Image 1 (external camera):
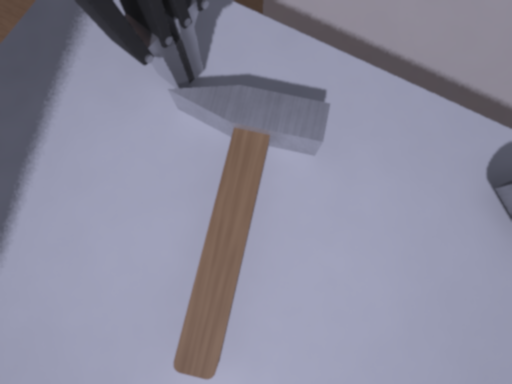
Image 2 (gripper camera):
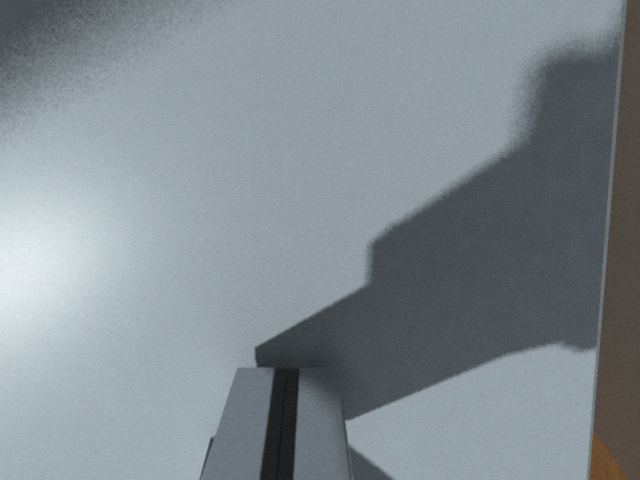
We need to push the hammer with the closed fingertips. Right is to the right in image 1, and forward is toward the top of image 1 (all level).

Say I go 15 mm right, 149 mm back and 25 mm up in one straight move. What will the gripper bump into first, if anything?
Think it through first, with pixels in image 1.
Path of the gripper's tip: (180, 71) to (182, 291)
Height above the table: 5 mm to 30 mm
After 10 mm, a finger hits the hammer at (173, 89).
Answer: The hammer
